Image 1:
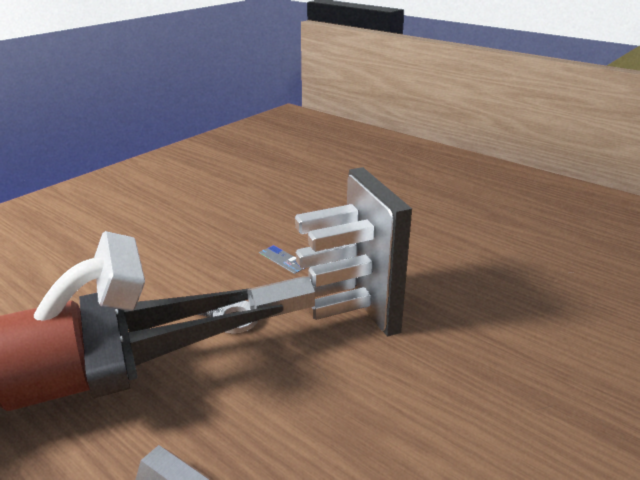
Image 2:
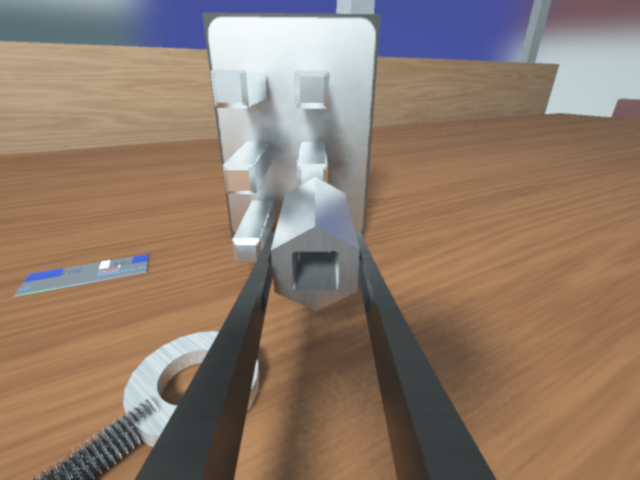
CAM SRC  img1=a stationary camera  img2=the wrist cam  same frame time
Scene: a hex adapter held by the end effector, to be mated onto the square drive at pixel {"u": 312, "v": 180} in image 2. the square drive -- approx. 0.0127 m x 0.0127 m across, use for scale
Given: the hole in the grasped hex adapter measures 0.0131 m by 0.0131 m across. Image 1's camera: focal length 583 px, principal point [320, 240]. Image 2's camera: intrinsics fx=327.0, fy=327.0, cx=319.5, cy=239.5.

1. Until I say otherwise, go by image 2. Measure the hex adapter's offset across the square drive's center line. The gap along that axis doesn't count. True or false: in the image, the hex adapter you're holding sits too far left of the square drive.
False

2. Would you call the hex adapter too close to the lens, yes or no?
No

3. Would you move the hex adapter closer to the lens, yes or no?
Yes
